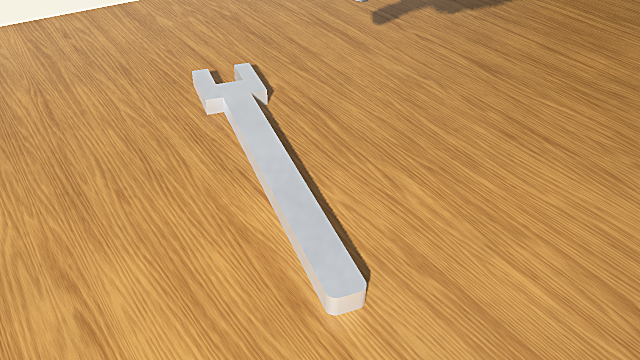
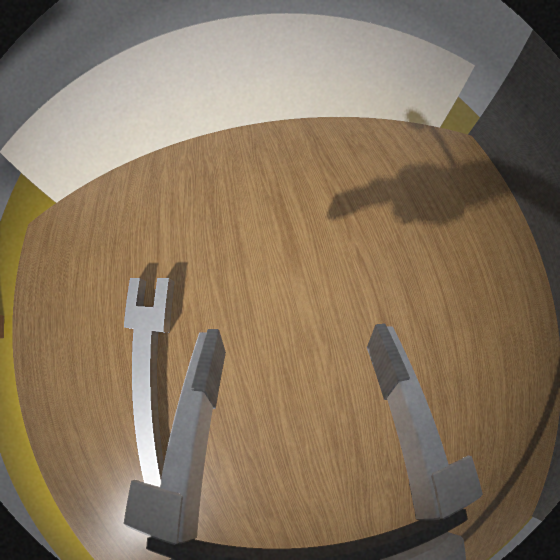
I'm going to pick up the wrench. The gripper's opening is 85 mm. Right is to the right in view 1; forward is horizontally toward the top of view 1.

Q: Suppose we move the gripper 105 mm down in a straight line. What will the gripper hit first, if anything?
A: The table
